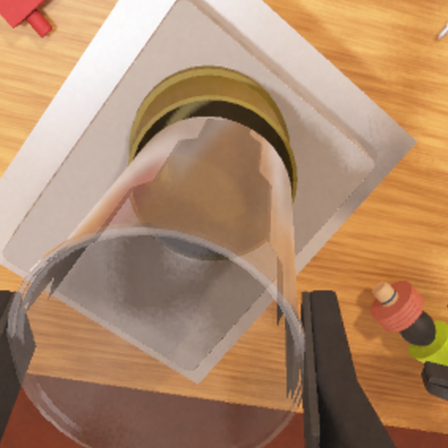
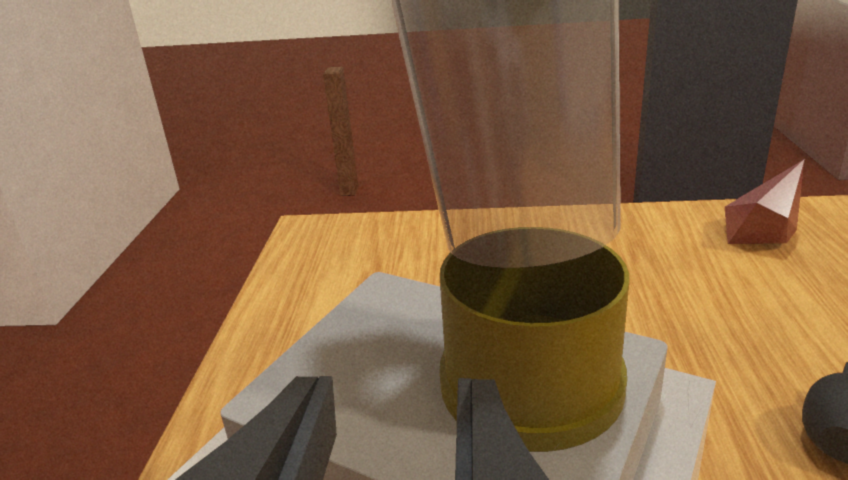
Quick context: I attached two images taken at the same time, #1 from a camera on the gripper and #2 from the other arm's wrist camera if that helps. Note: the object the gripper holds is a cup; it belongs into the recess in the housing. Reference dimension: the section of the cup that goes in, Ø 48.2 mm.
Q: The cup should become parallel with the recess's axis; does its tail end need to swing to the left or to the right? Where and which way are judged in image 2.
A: Right
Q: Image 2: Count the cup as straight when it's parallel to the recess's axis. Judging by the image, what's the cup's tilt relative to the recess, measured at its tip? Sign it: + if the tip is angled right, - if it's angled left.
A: 7°
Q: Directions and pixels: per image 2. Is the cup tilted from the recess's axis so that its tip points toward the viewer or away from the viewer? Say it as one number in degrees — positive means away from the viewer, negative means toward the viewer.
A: -7
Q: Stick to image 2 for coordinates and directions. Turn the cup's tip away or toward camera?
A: away
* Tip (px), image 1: (211, 196)
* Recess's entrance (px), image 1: (213, 182)
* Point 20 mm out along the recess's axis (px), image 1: (214, 204)
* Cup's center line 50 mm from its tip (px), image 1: (185, 278)
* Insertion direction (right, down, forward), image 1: [-0.09, -0.49, 0.87]
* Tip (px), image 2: (531, 231)
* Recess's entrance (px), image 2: (532, 270)
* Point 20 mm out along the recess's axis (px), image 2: (533, 208)
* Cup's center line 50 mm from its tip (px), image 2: (509, 48)
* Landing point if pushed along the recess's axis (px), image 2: (531, 269)
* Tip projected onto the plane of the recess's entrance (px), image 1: (210, 183)
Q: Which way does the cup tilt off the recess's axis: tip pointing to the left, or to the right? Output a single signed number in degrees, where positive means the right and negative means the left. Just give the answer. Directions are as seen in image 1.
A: 9
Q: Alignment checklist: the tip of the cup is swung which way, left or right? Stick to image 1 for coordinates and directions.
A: right
